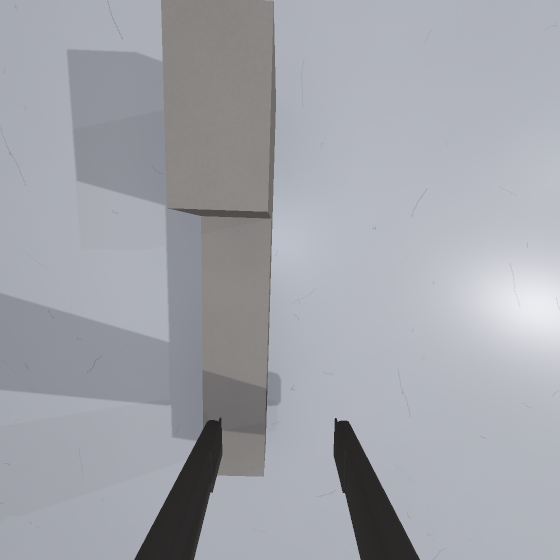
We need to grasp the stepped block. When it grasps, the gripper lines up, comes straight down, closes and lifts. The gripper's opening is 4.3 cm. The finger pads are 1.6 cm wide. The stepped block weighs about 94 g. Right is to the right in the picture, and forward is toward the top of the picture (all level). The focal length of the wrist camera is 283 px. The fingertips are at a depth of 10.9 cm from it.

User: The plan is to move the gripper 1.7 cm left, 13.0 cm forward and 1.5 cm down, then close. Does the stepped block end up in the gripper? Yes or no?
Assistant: Yes

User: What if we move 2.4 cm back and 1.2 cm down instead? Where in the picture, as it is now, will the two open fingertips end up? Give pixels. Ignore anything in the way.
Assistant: (229, 466) and (327, 466)

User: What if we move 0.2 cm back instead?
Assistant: (222, 440) and (333, 440)

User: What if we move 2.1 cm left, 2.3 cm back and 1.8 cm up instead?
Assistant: (151, 535) and (280, 535)
